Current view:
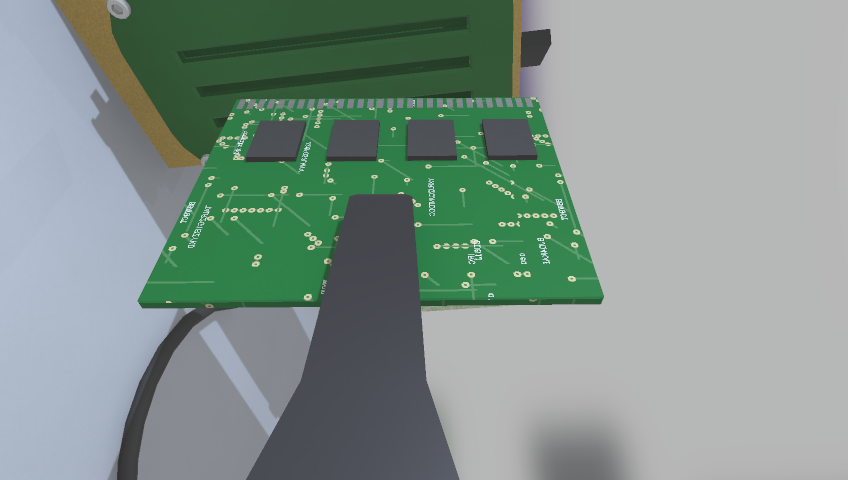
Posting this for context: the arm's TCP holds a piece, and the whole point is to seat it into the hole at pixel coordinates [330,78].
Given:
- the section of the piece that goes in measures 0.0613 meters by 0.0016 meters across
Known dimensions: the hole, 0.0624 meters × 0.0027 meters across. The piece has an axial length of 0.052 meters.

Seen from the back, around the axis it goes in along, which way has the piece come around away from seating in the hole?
Clockwise
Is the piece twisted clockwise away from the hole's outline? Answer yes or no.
Yes
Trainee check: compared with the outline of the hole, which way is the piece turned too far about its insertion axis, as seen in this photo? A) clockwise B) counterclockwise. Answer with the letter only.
A
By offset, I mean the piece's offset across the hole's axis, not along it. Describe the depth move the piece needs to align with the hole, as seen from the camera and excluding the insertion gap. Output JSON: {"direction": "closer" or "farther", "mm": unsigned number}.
{"direction": "farther", "mm": 5}
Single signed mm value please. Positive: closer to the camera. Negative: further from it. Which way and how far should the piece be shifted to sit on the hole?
-5
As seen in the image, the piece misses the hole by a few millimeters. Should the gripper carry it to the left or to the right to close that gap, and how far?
To the left, 13 mm
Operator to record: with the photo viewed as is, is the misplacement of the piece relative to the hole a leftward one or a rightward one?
Rightward
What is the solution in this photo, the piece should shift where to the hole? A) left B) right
A
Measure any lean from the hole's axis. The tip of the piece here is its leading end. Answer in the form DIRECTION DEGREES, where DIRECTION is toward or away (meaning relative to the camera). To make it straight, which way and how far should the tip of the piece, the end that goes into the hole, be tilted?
toward 4.6
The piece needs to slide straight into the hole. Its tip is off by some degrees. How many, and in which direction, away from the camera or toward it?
4.6 degrees, away from the camera.
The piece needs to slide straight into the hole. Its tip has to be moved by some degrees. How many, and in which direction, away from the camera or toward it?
4.6 degrees, toward the camera.
